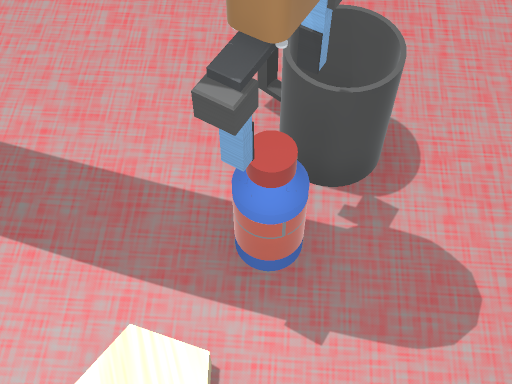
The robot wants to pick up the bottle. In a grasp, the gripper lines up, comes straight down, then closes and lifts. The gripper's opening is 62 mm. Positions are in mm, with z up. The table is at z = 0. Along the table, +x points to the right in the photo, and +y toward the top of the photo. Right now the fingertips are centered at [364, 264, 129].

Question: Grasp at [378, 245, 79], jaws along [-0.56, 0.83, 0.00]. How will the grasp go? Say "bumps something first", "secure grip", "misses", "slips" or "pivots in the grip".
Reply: bumps something first
